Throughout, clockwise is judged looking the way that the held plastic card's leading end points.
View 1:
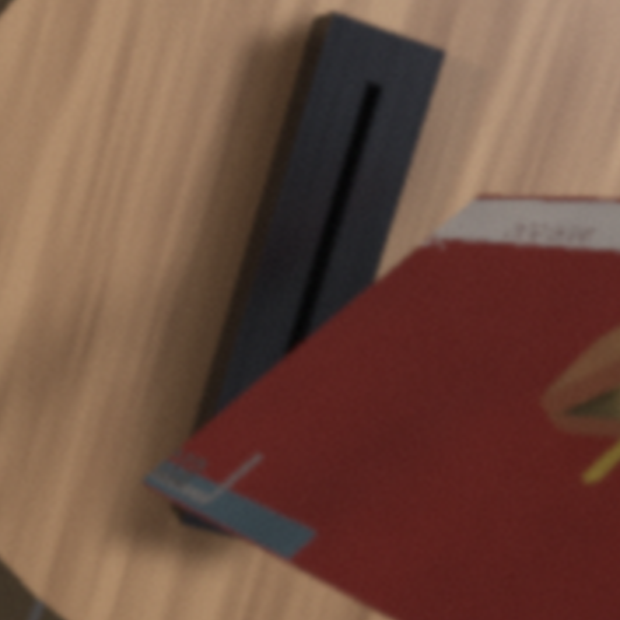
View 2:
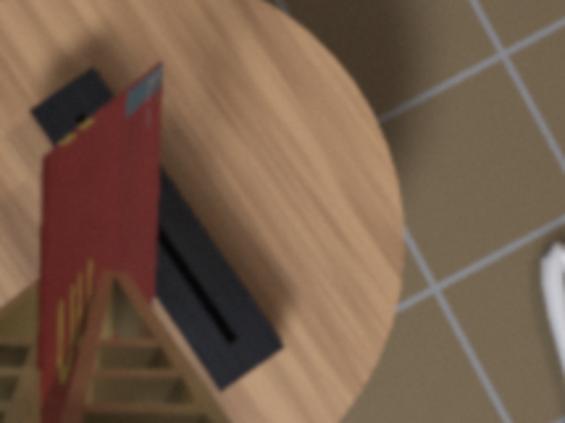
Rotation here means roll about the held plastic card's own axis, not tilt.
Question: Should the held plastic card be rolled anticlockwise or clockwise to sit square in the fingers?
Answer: Anticlockwise
